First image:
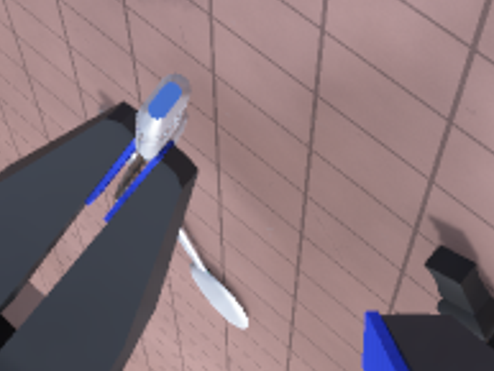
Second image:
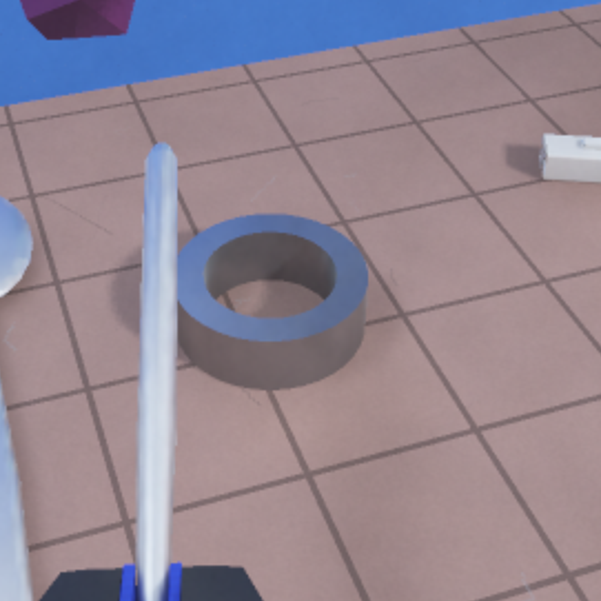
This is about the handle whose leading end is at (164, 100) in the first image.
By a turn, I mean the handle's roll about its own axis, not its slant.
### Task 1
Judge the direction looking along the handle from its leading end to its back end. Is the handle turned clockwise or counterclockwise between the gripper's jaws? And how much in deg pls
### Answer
Counterclockwise, 4°
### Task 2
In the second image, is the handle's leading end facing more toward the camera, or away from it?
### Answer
Away
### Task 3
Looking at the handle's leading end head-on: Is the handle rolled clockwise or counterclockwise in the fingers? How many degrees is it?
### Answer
Counterclockwise, 4°
